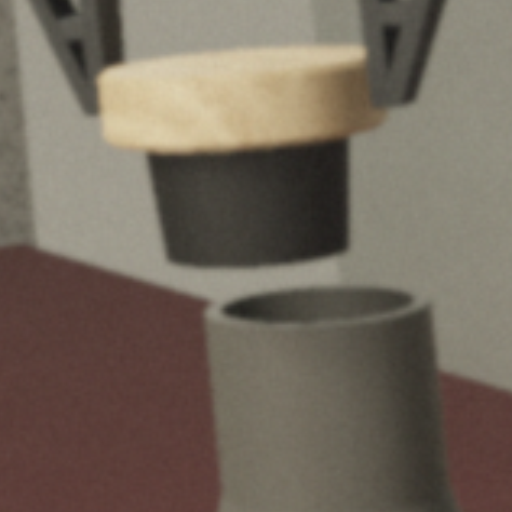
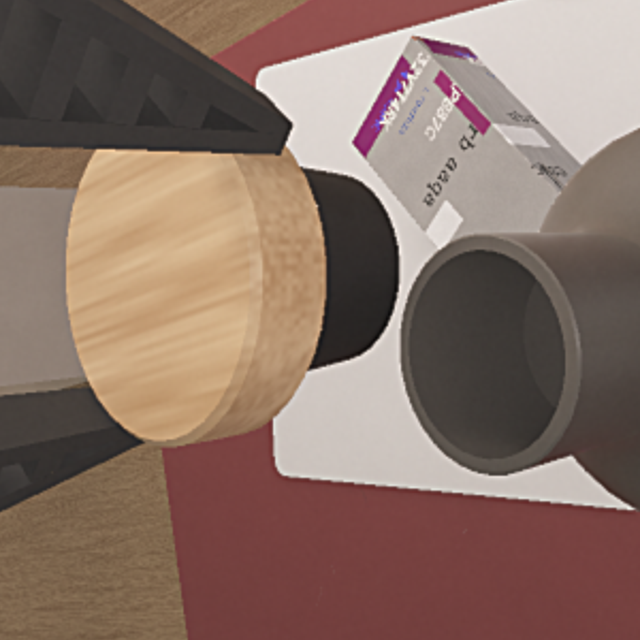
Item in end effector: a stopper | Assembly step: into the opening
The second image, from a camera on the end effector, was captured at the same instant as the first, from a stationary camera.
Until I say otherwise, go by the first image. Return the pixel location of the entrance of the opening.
(316, 304)
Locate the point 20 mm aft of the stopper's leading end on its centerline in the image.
(244, 126)
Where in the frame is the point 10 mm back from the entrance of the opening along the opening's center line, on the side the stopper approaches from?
(310, 244)
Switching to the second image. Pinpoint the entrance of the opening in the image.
(482, 354)
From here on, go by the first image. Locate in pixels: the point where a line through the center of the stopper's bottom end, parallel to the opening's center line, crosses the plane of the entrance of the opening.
(265, 333)
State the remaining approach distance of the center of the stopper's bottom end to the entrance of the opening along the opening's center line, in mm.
12.7 mm
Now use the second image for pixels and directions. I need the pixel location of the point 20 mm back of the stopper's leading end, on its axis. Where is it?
(219, 272)
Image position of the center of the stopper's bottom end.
(334, 267)
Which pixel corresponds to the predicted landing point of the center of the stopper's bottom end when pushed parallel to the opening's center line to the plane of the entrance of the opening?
(395, 264)
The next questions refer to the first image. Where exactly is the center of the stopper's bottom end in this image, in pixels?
(257, 252)
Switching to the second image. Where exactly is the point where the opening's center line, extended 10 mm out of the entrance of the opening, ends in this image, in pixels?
(436, 361)
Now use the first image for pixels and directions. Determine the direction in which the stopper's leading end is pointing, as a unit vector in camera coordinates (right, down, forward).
[0.09, 1.00, -0.03]
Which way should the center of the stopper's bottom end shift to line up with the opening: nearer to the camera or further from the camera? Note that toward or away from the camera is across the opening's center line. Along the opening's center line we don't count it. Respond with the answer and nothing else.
Further
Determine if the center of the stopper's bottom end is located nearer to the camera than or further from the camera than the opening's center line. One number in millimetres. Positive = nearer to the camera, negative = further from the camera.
21.5
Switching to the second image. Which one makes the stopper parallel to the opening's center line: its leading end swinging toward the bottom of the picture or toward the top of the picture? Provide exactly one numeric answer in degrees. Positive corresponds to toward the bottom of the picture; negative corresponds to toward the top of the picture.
0.0
